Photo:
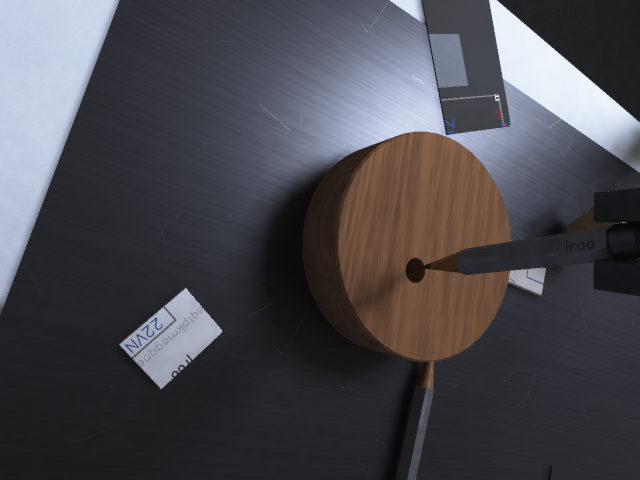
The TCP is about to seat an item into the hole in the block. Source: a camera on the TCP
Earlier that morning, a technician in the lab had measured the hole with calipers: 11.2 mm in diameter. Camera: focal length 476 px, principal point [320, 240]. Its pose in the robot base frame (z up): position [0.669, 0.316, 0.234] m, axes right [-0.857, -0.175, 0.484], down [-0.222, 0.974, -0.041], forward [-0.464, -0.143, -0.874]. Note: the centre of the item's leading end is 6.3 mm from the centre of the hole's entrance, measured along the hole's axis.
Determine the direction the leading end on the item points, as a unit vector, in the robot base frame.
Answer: [0.04, 0.11, -0.99]

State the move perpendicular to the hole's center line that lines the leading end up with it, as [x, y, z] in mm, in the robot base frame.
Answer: [-1.3, 1.3, 0.0]

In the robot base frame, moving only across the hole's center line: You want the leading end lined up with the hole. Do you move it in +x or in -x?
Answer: -x

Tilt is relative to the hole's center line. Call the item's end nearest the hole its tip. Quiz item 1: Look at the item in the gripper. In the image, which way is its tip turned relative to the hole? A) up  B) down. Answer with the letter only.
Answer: B

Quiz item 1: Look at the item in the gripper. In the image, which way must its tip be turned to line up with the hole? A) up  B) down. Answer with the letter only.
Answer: A

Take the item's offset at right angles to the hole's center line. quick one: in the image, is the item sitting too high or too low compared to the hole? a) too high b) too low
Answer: a

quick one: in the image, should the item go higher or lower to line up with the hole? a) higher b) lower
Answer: b

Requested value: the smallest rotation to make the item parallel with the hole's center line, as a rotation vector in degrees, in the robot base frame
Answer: [-6, 2, 0]

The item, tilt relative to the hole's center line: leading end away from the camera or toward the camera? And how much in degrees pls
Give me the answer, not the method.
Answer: toward, 3 degrees

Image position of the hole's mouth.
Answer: [415, 270]

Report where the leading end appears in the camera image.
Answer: [423, 267]

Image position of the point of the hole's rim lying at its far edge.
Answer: [425, 270]

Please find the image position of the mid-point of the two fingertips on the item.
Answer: [607, 240]

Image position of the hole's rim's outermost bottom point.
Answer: [415, 283]

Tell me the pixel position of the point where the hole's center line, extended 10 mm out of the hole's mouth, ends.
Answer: [430, 270]

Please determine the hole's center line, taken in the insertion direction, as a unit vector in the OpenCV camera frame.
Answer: [-0.48, 0.04, 0.87]

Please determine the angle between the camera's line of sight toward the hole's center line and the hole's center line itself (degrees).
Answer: 40 degrees

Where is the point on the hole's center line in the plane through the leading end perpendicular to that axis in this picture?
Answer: [425, 270]

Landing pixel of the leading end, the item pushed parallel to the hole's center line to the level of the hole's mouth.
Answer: [413, 267]
